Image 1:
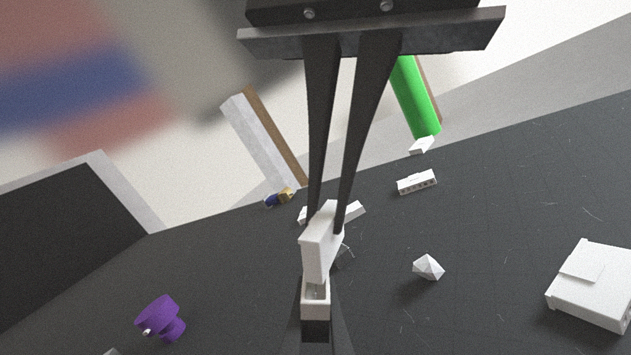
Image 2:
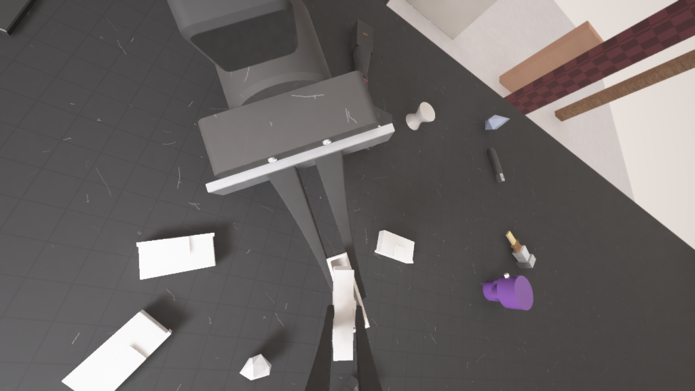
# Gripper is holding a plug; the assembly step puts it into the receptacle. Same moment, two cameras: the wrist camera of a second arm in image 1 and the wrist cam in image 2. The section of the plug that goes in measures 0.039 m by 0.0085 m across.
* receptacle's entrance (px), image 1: (316, 265)
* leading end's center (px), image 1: (327, 255)
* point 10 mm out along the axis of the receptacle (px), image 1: (316, 248)
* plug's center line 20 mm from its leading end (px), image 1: (324, 219)
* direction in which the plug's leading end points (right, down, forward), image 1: [0.08, 0.95, 0.30]
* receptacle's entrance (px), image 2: (347, 292)
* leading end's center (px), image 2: (340, 302)
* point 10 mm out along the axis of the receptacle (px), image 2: (347, 296)
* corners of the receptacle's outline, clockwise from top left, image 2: (329, 261), (344, 256), (366, 325), (350, 330)
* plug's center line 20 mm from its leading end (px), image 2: (343, 313)
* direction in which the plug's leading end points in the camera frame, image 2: [-0.10, 0.13, 0.99]
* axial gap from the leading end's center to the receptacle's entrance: 3 mm
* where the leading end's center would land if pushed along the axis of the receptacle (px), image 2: (340, 300)
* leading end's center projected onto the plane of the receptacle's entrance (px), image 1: (326, 261)
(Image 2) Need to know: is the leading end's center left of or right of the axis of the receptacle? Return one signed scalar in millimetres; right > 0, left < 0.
-4
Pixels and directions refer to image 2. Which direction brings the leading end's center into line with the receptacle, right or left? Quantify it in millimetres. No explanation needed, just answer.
right, 4 mm
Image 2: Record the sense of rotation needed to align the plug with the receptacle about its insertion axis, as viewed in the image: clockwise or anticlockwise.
anticlockwise
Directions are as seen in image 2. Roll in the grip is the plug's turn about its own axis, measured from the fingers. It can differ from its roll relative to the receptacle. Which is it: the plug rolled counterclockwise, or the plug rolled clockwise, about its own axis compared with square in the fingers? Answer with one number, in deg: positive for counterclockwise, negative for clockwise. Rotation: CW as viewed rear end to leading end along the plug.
0
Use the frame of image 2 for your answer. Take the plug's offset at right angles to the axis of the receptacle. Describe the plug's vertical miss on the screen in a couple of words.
Too far down
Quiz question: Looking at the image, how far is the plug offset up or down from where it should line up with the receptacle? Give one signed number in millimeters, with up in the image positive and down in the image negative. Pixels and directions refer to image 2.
-4 mm
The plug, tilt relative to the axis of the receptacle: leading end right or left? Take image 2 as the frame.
left
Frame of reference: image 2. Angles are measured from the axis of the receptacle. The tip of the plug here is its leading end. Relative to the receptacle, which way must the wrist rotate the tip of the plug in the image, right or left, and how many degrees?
Right, 5 degrees
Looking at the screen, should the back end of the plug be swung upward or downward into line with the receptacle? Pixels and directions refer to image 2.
upward
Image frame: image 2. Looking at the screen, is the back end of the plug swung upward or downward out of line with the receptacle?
downward
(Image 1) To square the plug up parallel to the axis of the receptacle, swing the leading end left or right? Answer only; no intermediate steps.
left
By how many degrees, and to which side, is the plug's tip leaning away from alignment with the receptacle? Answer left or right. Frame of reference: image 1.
4 degrees, right
